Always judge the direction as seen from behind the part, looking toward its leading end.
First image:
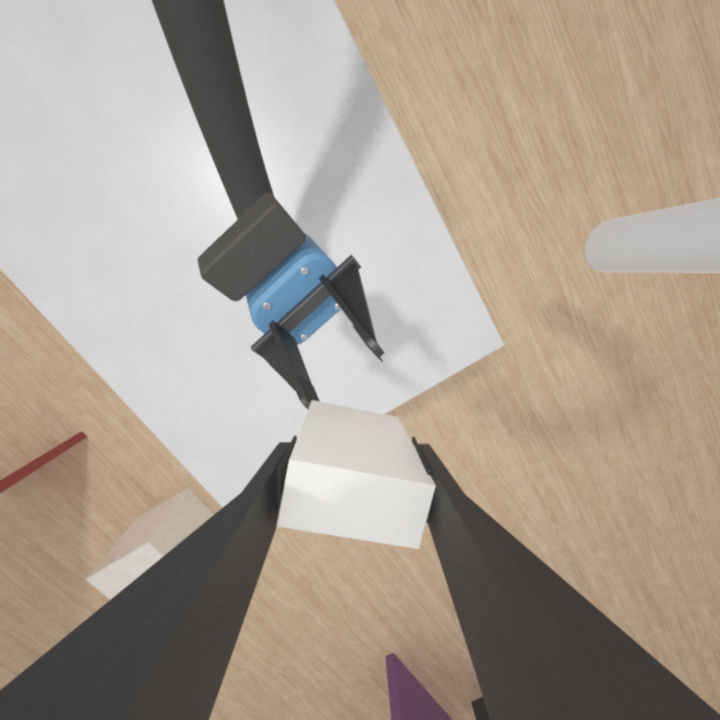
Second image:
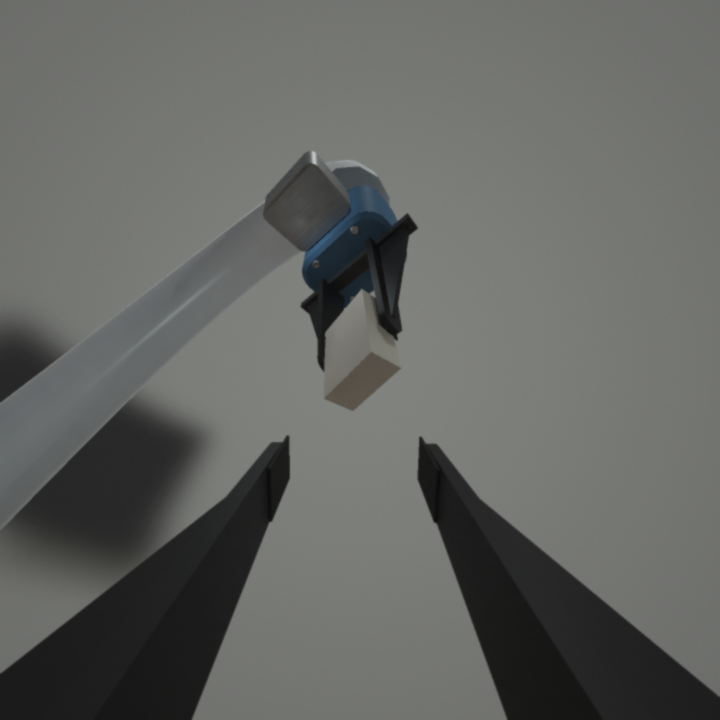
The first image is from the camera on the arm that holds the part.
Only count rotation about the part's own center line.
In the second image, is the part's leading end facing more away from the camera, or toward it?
Toward

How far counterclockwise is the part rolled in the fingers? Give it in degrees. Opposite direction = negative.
-11

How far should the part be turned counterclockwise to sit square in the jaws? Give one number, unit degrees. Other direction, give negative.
11
